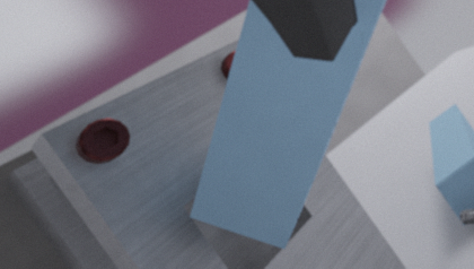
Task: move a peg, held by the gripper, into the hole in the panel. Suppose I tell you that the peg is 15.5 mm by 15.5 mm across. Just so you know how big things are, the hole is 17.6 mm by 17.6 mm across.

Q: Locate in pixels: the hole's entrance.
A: (253, 211)

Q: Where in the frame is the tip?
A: (258, 198)

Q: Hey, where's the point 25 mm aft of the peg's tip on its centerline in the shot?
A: (297, 85)

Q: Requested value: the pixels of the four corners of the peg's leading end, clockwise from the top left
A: (237, 156), (309, 181), (281, 246), (195, 218)

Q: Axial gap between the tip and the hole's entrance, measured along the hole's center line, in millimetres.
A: 7.2 mm

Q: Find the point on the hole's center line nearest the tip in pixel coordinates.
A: (273, 201)

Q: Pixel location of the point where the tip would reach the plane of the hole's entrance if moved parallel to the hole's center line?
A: (238, 208)

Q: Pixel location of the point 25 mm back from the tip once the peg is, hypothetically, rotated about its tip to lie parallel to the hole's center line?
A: (344, 152)

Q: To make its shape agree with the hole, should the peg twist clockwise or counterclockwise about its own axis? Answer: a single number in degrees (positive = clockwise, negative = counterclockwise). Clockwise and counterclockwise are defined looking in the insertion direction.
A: 19

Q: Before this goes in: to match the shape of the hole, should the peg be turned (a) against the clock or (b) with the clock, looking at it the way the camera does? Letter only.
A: b

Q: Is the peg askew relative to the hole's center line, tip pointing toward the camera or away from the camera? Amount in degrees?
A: Away, 1°

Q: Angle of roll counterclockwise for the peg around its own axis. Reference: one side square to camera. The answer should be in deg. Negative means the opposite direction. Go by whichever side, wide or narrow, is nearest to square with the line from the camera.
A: -9

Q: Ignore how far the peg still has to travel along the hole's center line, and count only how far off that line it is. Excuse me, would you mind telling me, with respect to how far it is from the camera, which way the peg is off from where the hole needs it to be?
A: Too near the camera

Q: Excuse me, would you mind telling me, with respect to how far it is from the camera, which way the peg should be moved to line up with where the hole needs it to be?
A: Farther from the camera
